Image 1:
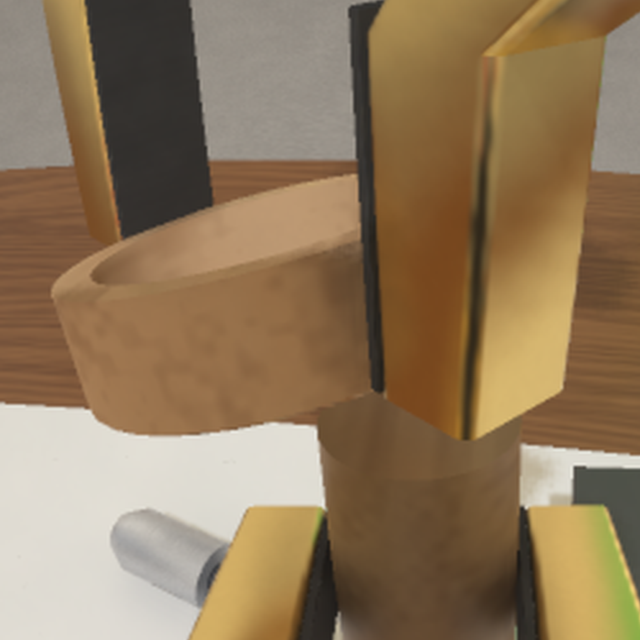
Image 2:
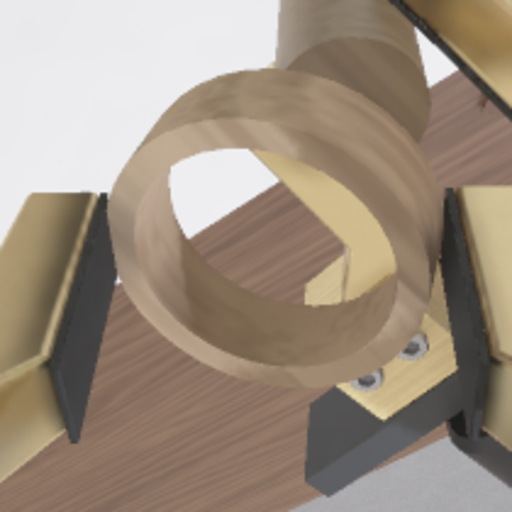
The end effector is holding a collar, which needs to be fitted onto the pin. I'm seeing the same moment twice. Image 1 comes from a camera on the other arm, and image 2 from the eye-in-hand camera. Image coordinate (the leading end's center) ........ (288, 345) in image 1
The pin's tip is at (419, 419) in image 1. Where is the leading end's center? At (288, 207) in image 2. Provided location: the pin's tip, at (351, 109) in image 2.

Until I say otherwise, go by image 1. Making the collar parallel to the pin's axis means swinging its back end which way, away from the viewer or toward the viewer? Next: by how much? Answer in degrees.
11 deg toward

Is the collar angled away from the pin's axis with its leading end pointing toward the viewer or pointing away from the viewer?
toward

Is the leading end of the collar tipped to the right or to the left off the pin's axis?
right

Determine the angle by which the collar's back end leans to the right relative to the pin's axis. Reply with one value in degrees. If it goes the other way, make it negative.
-9

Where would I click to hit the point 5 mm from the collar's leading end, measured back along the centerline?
(271, 283)

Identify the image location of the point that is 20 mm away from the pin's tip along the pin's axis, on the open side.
(409, 181)

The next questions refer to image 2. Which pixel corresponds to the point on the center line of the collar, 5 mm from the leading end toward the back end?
(275, 237)

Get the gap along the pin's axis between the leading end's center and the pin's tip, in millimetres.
7.2

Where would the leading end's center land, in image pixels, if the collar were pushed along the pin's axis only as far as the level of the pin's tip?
(289, 169)

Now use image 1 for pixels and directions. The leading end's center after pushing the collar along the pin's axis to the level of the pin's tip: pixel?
(297, 423)

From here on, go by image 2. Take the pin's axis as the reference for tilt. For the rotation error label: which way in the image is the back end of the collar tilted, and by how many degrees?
Left, 14°
